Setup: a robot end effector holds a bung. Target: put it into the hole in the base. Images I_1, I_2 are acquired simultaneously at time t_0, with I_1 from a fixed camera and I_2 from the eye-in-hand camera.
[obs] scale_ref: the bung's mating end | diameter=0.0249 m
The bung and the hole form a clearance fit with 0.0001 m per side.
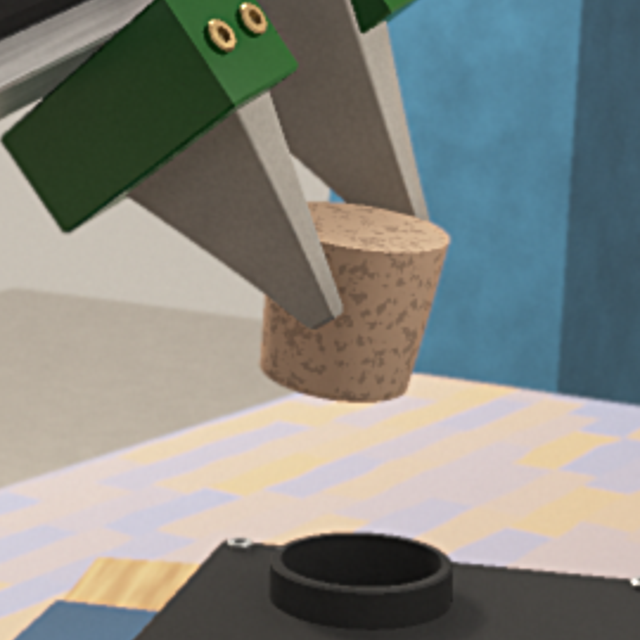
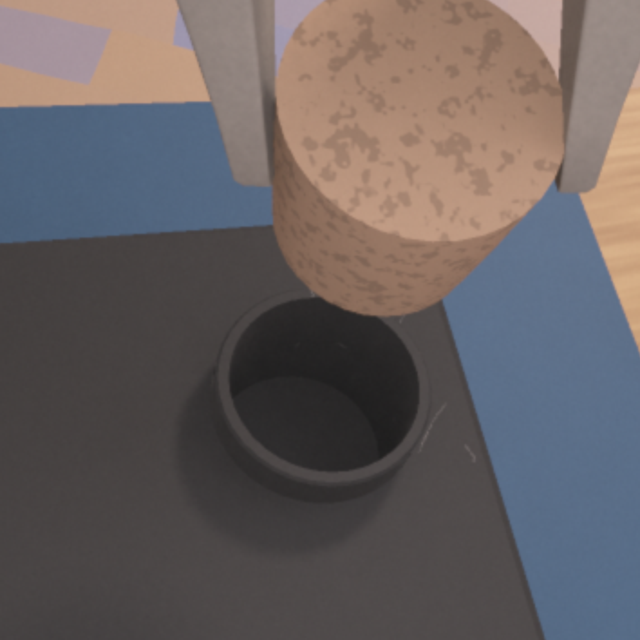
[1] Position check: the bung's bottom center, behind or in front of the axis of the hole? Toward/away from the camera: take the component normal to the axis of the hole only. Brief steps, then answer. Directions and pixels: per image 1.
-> Image 1: bottom at [333, 374], hole at [360, 559]
Image 2: bottom at [377, 216], hole at [326, 381]
Let g be the gap along the axis, d the offset away from image 1's camera, and s the offset to the right in image 1
s ≈ -5.0 mm
In image 1 it looks 28.4 mm out along the axis: 0.94 g + 0.33 d = 28.4
In image 2 it looks -1.8 mm across the axis (right is positive): 0.72 d + 0.7 s = -1.8
Solving: g = 29.4 mm, d = 2.4 mm
Answer: behind

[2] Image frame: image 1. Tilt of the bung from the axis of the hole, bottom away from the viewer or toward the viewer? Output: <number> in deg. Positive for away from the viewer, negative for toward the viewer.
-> 7

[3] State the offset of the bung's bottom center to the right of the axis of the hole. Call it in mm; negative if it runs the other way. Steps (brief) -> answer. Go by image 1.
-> Bottom at [333, 374], hole at [360, 559]
Gap along the axis ≈ 29.3 mm
Pushed straight in, it lands at [329, 553]
Its miss has a component of 31.6 px to the left
Scale that way ≈ 6.38 px/mm
Offset = 31.6 / 6.38 = 5.0 mm
Answer: -5.0

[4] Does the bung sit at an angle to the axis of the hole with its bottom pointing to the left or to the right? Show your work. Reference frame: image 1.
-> Bottom at [333, 374]
20 mm back along its center line: [355, 250]
If it were straight, that would be at [336, 245]
The difference has a component of 19.5 px to the right
At about 6.74 px/mm, that's 19.5 / 6.74 = 2.9 mm
Its rear end leans asin(2.9 / 20) = 8° that way, so its bottom points to the left
Answer: left
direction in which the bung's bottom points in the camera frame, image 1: [-0.10, 0.91, 0.41]
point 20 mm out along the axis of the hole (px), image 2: [359, 303]
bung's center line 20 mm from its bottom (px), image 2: [416, 124]
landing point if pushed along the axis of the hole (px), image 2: [327, 344]
